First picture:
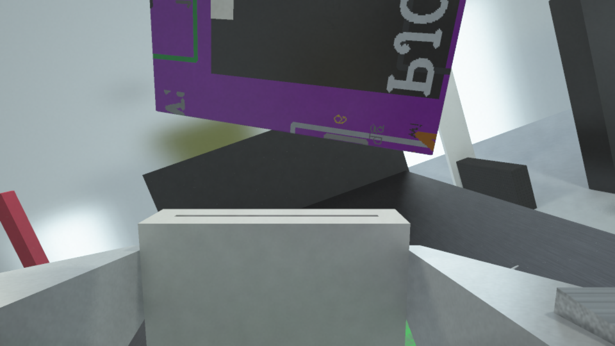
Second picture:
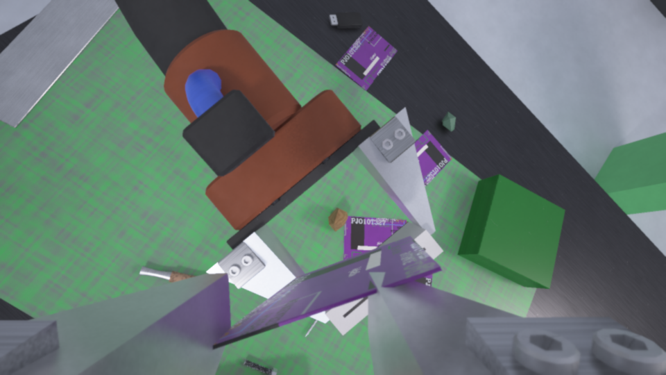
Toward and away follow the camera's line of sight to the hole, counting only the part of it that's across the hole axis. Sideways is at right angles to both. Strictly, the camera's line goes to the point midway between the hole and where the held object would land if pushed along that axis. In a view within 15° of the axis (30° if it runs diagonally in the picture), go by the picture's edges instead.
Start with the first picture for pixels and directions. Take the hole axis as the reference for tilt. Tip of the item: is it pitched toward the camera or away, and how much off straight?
Away, 11°
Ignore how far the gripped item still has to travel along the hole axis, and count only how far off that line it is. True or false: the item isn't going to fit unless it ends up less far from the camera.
False
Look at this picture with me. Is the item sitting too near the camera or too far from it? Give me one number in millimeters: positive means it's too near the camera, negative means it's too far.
+26 mm
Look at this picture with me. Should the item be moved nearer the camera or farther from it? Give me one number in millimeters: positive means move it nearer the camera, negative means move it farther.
-26 mm
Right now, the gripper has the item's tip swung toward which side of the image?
Left
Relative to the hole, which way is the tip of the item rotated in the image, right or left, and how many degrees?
Left, 4 degrees
